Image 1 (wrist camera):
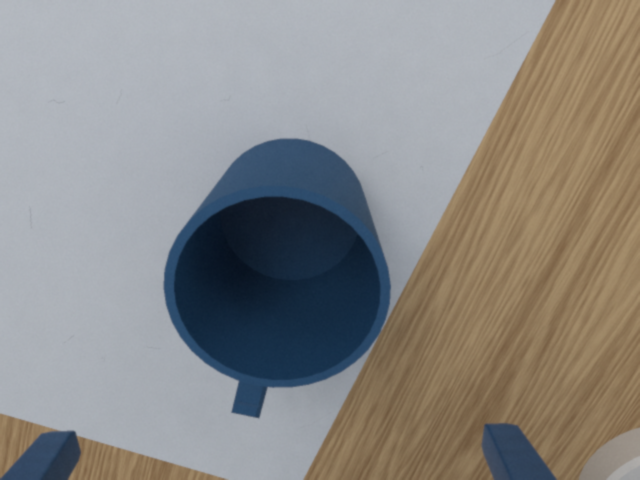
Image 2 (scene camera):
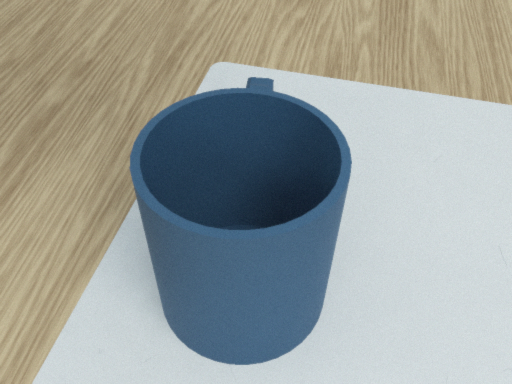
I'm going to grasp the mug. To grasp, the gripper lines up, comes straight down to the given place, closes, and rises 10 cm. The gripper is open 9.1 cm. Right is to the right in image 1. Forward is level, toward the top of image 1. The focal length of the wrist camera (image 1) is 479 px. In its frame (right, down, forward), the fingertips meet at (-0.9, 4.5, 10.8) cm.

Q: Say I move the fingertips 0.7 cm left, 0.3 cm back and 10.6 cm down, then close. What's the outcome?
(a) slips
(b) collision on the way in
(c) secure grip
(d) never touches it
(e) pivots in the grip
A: c
